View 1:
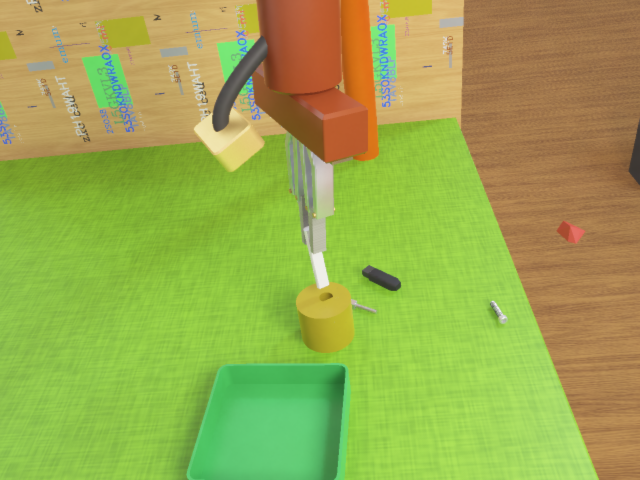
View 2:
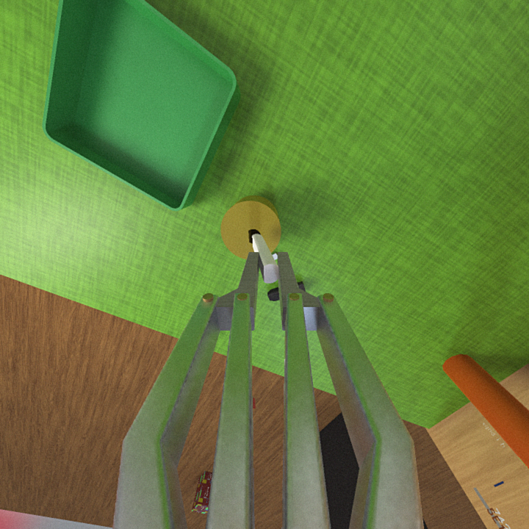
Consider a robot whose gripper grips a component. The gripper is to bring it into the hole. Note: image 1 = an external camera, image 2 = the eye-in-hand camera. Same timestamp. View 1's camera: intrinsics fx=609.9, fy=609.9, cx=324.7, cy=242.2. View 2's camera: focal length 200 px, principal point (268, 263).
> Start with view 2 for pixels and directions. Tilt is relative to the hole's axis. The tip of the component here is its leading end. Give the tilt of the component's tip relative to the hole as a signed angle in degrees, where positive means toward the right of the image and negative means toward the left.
-10°
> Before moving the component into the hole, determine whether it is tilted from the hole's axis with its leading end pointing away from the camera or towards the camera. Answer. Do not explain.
away
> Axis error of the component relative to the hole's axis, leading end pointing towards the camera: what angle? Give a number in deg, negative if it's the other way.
-3
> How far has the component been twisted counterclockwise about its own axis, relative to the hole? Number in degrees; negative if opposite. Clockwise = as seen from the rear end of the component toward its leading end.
-1
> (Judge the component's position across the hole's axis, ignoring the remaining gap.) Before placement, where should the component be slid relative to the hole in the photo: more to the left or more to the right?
It should be slid more to the left.
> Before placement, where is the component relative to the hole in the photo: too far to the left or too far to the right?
It's too far to the right.
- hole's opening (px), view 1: (325, 296)
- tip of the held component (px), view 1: (323, 285)
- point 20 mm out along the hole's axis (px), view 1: (323, 282)
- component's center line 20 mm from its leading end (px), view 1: (319, 268)
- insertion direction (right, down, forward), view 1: [0.11, 0.81, 0.58]
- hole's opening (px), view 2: (253, 236)
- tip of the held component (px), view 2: (256, 240)
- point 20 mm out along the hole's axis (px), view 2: (251, 243)
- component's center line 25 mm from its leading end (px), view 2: (260, 250)
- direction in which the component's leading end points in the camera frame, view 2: [-0.17, -0.40, 0.90]
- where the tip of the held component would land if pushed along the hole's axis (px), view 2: (257, 236)
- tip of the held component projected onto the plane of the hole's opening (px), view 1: (324, 294)
